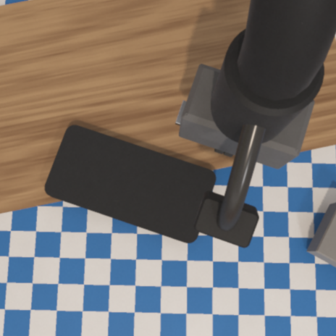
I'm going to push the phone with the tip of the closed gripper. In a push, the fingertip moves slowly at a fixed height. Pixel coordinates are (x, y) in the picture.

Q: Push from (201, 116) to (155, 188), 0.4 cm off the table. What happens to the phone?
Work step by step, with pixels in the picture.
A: In the picture, it goes mostly down.
The center of mass is at (130, 183).
The push's line passes right of the center of mass.
Pushing down, right of the center of mass, turns it clockwise.
Answer: It slides, and turns clockwise by about 20° (seen from above).
